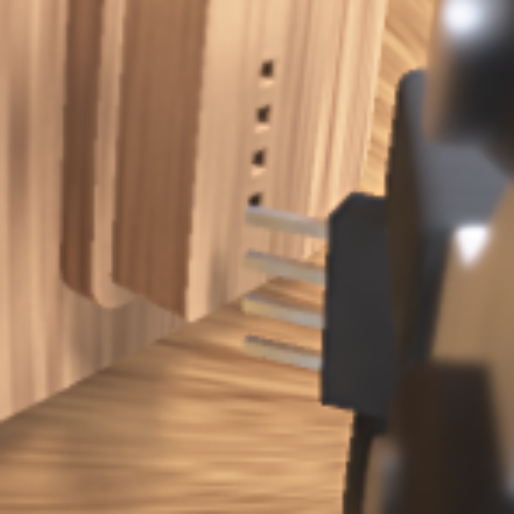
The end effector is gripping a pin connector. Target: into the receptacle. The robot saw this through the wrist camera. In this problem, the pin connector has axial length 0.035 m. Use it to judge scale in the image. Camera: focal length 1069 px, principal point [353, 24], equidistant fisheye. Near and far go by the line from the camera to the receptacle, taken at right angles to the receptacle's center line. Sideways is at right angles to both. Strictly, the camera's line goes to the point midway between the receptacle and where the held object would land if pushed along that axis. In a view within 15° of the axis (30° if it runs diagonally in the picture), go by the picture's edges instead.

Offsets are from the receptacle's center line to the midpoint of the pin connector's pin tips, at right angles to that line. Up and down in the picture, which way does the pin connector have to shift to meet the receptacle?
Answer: Up
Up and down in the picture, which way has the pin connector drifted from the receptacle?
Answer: Down
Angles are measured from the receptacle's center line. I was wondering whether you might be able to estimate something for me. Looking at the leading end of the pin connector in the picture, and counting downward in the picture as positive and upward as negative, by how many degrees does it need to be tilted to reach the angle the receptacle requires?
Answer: -10°
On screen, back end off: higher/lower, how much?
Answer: Higher, 10°
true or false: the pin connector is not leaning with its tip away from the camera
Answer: true
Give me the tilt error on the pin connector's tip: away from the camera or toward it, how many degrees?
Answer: Toward the camera, 10°
